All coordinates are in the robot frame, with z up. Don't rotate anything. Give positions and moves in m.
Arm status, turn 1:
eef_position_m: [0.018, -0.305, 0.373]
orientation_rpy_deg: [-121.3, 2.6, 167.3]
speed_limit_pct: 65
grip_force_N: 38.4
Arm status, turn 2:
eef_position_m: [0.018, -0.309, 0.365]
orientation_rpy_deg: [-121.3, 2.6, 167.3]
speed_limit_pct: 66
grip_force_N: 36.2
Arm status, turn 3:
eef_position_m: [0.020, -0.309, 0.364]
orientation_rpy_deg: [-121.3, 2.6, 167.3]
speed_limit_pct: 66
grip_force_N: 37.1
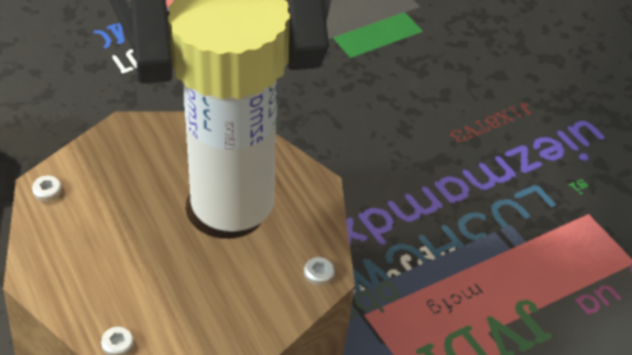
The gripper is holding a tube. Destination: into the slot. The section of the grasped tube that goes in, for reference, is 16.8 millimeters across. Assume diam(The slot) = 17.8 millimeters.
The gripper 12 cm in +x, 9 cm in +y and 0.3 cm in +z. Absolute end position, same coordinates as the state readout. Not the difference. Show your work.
Now at [0.020, -0.309, 0.364]
Move by [0.120, 0.090, 0.003]
x: 0.020 + 0.120 = 0.140
y: -0.309 + 0.090 = -0.219
z: 0.364 + 0.003 = 0.367
=> [0.140, -0.219, 0.367]

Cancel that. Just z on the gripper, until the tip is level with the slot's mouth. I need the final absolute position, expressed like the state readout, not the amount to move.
[0.020, -0.309, 0.348]
